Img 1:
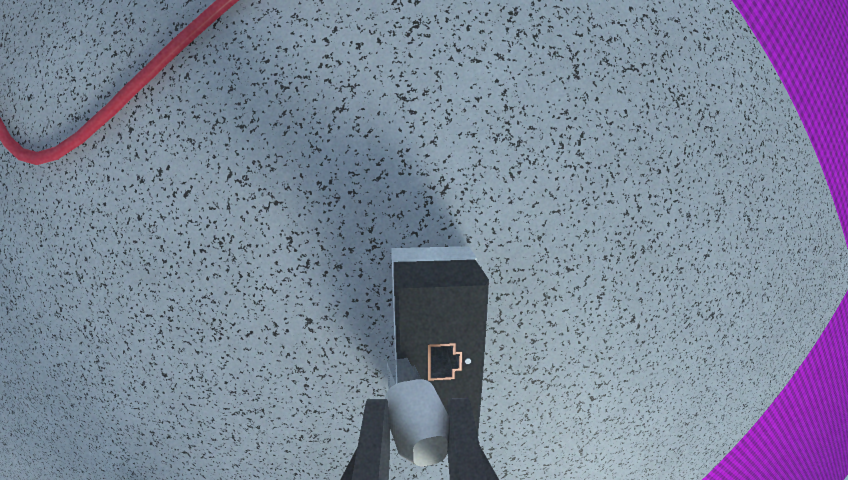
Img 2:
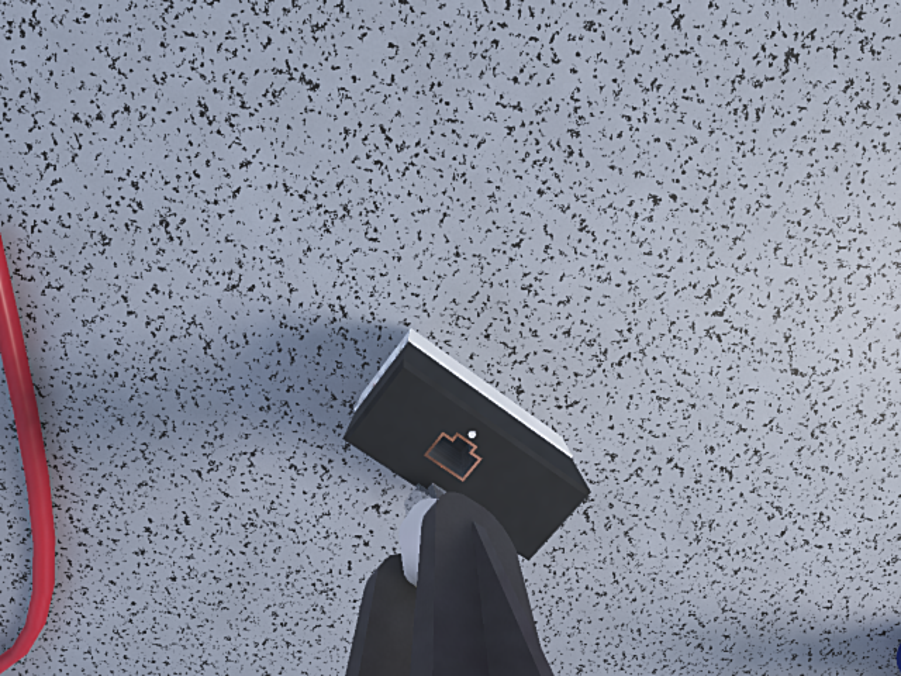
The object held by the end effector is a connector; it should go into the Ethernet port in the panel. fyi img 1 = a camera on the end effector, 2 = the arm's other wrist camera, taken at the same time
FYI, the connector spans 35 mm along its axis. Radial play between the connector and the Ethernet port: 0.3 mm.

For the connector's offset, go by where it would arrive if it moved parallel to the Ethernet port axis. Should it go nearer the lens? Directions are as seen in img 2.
Yes
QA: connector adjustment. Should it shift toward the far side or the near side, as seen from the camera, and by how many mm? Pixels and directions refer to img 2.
Near side, 13 mm
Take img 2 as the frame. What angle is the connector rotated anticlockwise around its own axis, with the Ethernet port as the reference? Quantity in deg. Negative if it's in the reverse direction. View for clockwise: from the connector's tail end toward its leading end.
0
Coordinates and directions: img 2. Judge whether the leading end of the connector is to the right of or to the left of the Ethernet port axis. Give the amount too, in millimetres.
7 mm left
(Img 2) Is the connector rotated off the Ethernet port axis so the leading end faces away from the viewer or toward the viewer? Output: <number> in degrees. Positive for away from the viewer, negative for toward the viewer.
+8
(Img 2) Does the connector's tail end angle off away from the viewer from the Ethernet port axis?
No
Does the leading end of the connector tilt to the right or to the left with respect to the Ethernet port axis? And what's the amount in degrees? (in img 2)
9° left
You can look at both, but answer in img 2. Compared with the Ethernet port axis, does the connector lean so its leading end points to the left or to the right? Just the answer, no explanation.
Left
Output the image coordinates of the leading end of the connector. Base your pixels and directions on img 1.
(397, 373)
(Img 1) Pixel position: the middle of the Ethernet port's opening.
(441, 362)
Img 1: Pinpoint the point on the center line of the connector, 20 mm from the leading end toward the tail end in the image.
(414, 413)
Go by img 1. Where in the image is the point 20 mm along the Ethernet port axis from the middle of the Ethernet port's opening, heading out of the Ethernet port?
(450, 399)
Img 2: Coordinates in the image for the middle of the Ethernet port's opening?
(453, 456)
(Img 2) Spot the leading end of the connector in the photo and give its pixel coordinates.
(427, 502)
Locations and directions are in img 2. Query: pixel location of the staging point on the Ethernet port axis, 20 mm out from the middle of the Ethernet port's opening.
(455, 498)
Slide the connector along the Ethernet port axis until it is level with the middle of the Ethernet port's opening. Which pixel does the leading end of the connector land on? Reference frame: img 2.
(427, 497)
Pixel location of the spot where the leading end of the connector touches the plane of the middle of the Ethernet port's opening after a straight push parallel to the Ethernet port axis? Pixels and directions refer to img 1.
(397, 369)
